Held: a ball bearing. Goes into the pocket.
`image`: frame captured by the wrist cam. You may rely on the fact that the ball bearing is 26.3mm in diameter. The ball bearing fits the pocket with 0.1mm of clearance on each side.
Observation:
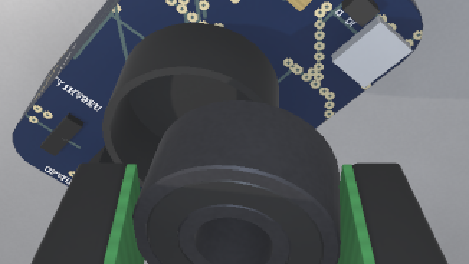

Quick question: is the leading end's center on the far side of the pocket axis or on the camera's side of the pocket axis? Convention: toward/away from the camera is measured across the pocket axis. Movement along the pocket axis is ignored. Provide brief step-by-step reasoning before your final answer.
Leading end at (246, 174), pocket at (190, 140)
Gap along the axis ≈ 11.1 mm
Pushed straight in, it lands at (249, 125)
Its miss has a component of 22.4 px towards the camera
Scale that way ≈ 4.7 px/mm
Offset = 22.4 / 4.7 = 4.8 mm
=> Camera's side

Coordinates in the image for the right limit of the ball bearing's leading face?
(336, 191)

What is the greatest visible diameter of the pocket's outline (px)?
162

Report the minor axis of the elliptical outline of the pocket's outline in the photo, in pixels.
121

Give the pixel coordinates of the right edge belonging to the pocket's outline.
(270, 151)

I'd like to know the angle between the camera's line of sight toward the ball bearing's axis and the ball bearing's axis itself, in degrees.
44

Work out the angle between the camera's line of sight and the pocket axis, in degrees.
42

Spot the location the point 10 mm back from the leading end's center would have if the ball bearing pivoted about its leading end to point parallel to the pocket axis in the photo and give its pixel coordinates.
(242, 229)
